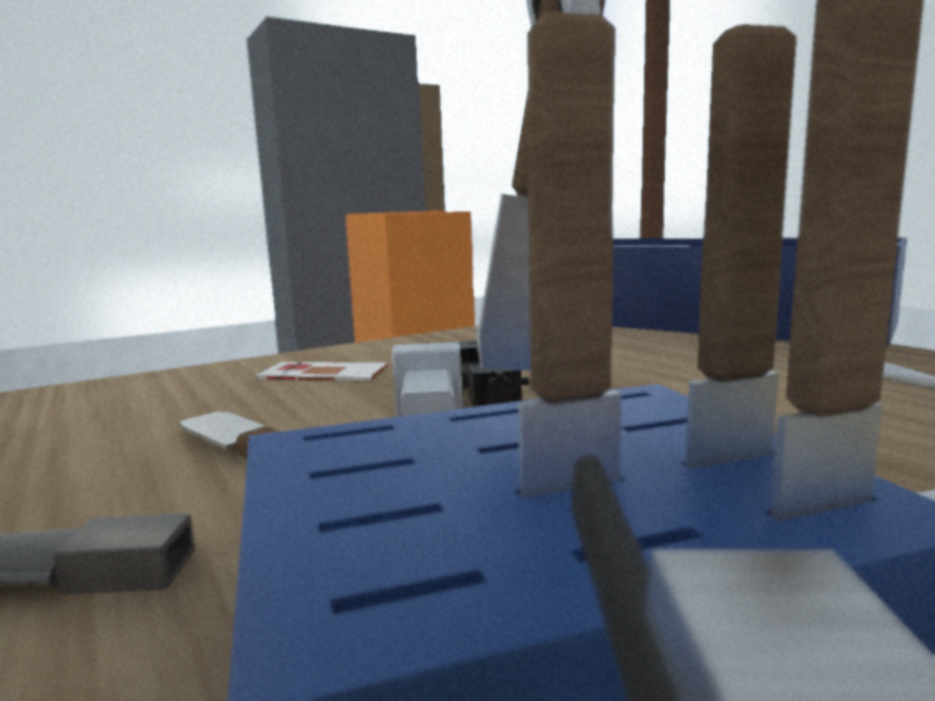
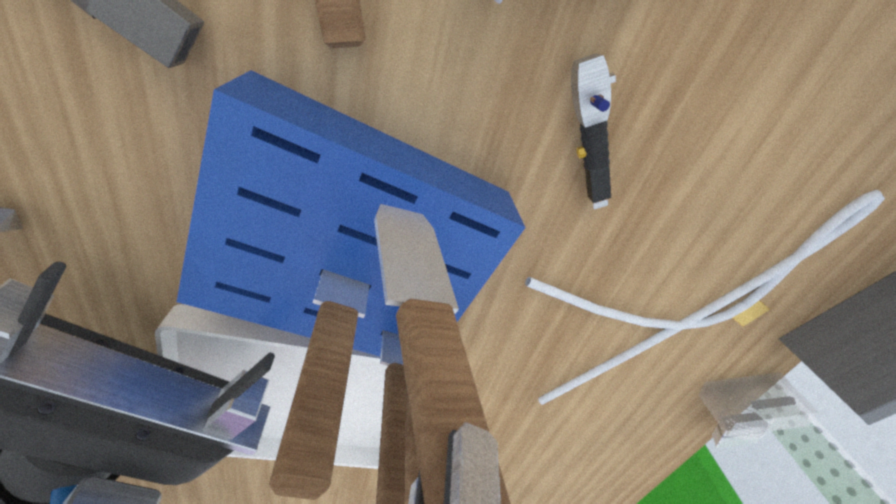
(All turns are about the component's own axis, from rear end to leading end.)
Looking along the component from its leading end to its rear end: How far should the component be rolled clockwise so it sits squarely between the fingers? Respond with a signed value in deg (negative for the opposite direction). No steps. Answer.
-4
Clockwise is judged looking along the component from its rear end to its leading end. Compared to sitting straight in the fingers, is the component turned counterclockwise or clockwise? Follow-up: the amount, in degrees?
4° counterclockwise
